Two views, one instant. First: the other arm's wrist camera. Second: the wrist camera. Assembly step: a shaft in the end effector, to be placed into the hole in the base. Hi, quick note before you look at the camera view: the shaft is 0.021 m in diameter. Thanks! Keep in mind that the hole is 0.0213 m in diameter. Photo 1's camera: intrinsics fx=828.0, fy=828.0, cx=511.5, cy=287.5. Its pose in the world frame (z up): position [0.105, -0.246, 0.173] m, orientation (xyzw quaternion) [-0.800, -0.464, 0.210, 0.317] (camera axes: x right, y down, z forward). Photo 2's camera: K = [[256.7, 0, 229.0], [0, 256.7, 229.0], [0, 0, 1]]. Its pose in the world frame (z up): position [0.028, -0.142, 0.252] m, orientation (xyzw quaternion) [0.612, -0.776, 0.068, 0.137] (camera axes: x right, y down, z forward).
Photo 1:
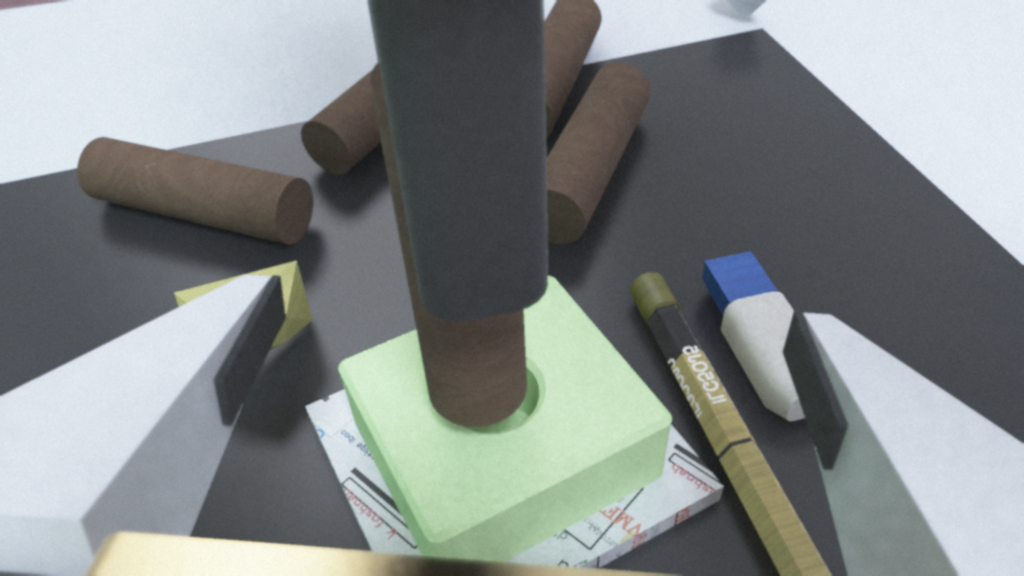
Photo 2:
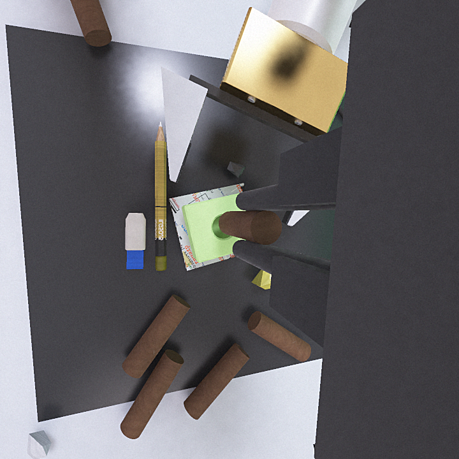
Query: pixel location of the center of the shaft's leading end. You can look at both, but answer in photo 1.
(477, 385)

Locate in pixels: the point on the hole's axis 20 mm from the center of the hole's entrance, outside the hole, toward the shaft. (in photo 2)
(230, 228)

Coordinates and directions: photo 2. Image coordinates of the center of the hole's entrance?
(223, 227)

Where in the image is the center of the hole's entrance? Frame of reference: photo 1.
(491, 389)

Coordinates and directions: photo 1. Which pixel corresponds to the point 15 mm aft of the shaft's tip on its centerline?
(472, 339)

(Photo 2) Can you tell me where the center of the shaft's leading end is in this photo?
(230, 223)

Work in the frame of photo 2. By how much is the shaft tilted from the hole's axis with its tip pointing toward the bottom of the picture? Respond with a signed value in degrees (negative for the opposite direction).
0

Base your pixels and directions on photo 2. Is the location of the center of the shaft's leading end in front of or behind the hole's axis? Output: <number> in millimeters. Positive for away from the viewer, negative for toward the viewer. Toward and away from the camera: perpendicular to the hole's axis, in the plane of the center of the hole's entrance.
2.8

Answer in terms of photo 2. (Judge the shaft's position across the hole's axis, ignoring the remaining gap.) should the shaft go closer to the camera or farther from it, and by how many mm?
closer to the camera, 2.8 mm

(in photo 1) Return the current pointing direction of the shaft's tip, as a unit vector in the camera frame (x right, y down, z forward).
[0.04, 0.70, 0.71]

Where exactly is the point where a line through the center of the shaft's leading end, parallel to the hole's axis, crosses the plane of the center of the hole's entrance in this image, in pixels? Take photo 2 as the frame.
(227, 222)

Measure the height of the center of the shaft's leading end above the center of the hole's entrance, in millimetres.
7.3 mm

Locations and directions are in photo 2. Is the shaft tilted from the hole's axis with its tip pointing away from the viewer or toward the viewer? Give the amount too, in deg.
0°

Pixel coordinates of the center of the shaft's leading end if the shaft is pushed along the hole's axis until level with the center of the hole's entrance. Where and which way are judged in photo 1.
(480, 406)

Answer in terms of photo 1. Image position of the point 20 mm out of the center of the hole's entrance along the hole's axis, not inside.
(485, 328)

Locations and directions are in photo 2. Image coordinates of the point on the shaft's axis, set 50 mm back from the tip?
(251, 225)
